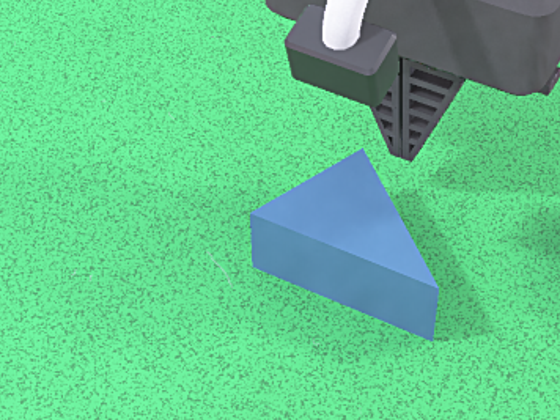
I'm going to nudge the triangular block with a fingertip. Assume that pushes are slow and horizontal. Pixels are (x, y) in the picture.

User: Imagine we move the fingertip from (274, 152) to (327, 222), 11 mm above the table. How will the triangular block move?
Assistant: It slides along with almost no turn.
